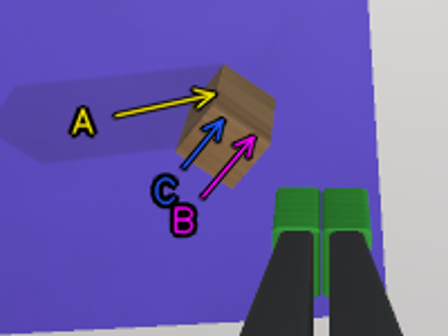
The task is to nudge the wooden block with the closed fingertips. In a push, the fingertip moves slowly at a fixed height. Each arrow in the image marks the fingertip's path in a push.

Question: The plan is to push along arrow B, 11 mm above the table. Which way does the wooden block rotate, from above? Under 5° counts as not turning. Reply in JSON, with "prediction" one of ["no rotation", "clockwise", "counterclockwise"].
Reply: {"prediction": "counterclockwise"}
